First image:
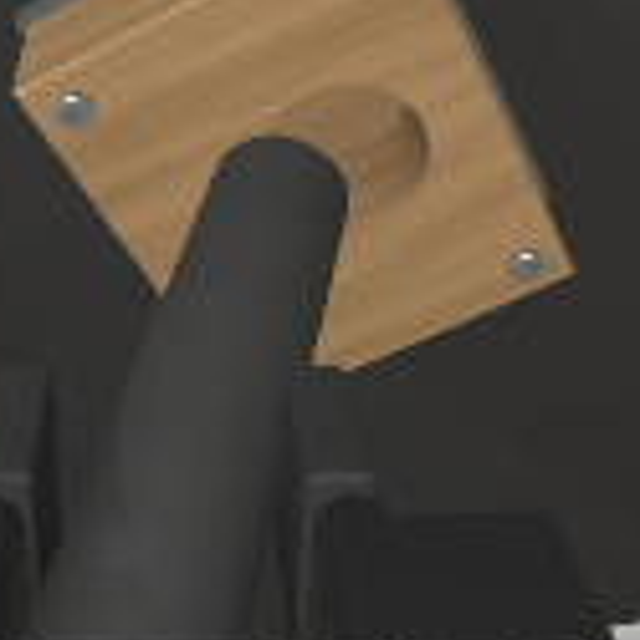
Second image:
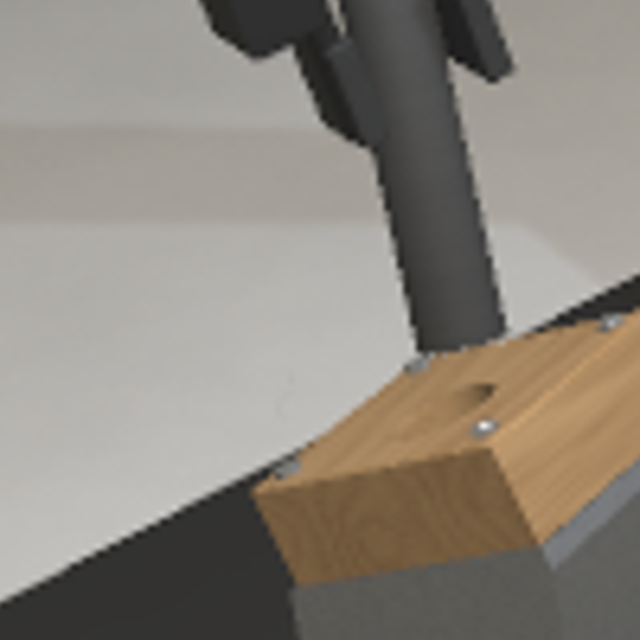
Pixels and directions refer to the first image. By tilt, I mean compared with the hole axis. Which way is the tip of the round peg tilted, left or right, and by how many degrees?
Right, 14 degrees
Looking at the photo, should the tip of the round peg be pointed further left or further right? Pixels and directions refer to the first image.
It should be pointed further left.
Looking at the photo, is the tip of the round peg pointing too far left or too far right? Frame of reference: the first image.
It's pointing too far right.
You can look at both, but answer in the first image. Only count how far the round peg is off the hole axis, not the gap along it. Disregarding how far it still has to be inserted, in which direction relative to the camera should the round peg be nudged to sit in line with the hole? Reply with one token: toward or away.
away
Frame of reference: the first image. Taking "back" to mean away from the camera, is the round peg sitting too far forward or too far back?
too far forward
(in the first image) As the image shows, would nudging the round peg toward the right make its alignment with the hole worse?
No
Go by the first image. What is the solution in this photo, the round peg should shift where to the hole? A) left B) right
B
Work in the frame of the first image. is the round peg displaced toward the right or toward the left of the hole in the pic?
toward the left
